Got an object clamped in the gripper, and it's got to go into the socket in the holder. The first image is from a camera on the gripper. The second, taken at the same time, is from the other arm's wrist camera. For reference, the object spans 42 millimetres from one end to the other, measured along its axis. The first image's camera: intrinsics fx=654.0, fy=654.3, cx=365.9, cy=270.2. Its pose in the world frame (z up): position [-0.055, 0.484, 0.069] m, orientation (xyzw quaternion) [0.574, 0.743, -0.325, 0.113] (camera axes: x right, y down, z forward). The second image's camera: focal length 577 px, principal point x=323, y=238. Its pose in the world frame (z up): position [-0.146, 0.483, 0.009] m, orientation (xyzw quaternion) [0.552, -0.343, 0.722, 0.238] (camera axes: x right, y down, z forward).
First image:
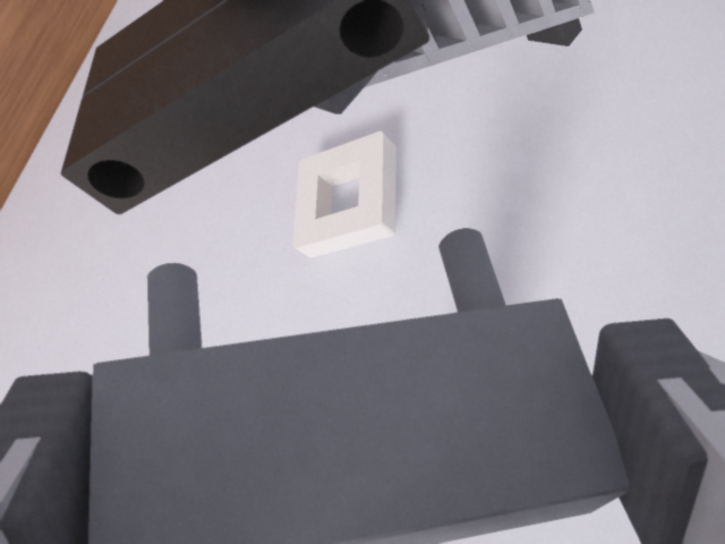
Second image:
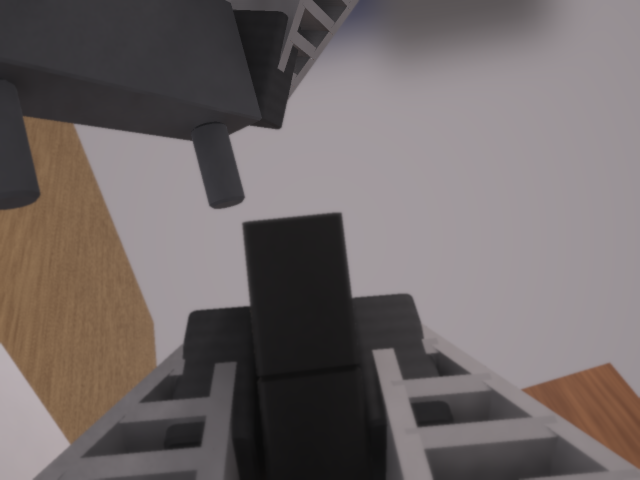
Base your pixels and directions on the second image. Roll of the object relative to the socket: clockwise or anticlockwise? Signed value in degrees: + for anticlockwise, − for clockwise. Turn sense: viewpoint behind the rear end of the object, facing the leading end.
-34.3
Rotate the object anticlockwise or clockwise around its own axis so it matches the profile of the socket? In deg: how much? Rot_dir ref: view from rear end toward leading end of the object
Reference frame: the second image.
34.3 degrees anticlockwise
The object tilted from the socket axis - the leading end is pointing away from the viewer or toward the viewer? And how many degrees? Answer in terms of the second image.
0.8 degrees away
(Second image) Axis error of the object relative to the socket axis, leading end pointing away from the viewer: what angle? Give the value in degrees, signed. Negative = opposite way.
0.8
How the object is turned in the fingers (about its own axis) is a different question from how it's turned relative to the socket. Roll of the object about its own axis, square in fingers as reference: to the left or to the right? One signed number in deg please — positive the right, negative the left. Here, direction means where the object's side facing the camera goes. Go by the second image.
-5.5
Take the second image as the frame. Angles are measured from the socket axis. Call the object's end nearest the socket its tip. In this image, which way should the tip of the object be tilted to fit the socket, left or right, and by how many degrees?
Left, 9.0 degrees
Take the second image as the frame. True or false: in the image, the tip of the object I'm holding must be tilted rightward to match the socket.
False
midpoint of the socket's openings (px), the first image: x=232, y=111
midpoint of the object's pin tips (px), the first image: x=321, y=255
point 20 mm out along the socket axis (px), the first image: x=225, y=219
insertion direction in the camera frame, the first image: [-0.09, -0.79, 0.61]
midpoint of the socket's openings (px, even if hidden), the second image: x=289, y=248
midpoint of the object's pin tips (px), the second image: x=142, y=204
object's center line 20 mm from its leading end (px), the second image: x=113, y=88
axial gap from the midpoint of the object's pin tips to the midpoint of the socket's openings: 9.9 mm
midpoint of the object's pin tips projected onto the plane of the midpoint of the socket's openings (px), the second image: x=146, y=264
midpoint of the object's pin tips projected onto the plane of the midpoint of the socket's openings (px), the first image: x=318, y=208
